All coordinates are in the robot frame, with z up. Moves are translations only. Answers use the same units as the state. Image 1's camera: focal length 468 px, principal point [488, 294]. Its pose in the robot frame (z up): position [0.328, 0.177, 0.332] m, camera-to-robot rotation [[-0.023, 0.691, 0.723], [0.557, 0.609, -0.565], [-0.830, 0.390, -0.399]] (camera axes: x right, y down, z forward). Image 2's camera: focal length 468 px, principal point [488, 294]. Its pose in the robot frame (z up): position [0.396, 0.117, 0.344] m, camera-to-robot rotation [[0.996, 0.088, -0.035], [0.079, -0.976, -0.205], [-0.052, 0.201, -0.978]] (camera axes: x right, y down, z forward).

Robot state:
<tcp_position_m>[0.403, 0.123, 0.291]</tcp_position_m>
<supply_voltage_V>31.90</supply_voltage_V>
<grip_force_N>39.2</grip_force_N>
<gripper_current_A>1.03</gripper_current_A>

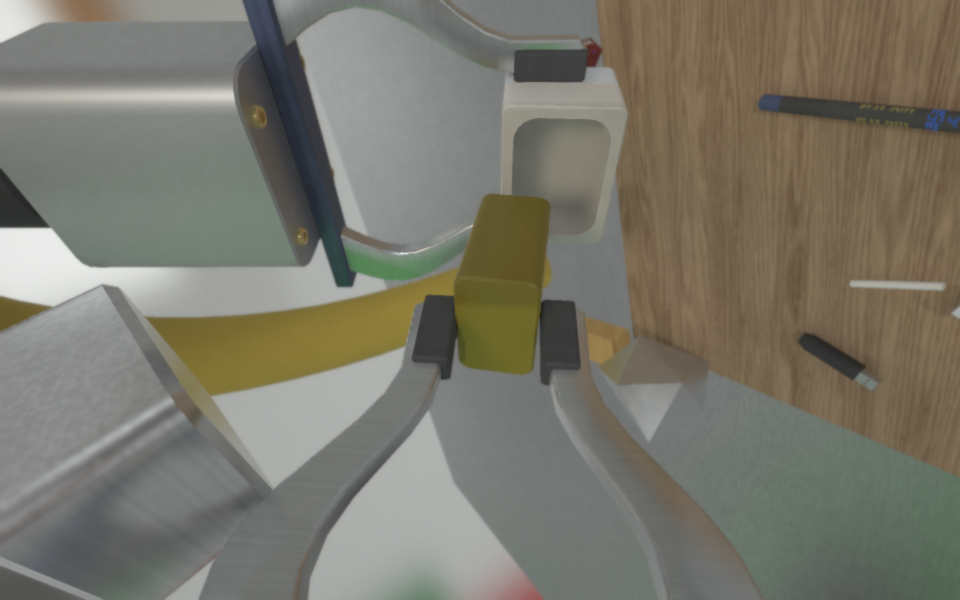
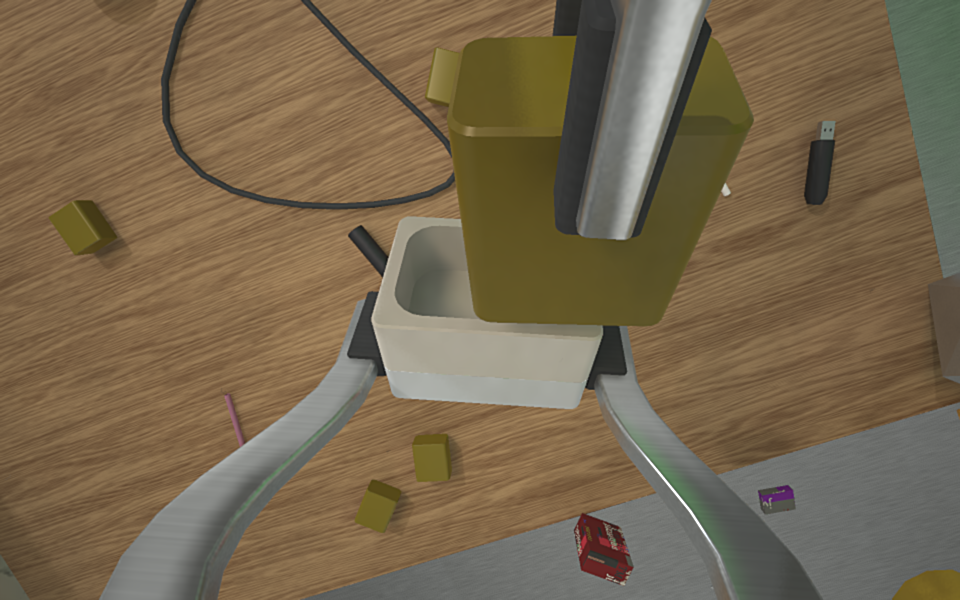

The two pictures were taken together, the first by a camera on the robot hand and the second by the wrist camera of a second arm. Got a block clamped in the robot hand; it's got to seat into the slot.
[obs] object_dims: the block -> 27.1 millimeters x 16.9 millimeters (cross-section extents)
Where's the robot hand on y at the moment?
0.123
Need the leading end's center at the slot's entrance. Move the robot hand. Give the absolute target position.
[0.391, 0.121, 0.277]
